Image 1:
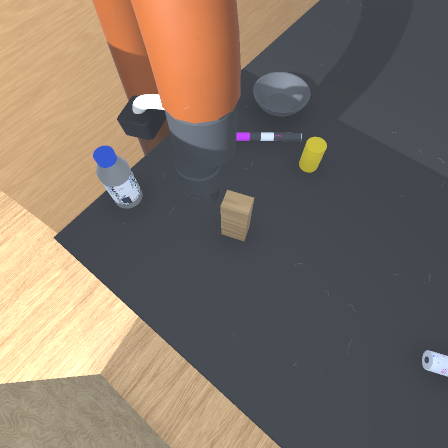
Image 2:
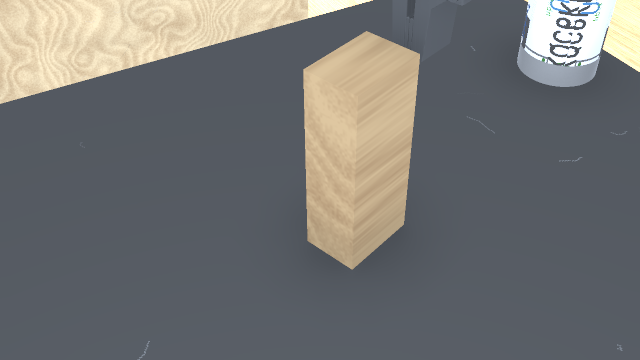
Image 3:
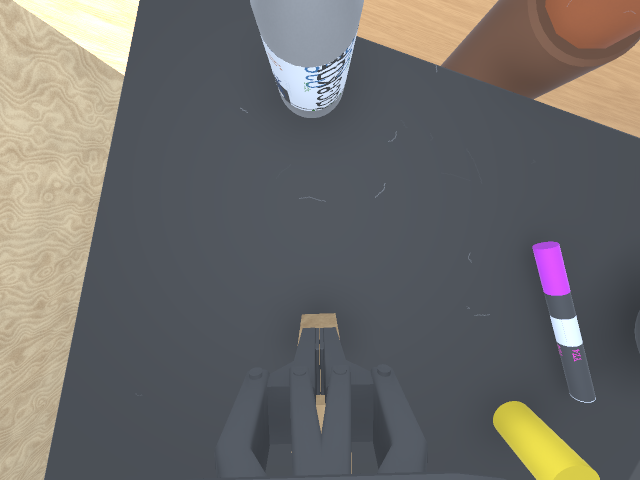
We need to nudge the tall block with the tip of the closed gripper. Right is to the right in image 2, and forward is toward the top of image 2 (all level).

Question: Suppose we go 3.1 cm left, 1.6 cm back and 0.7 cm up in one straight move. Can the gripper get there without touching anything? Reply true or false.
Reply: false
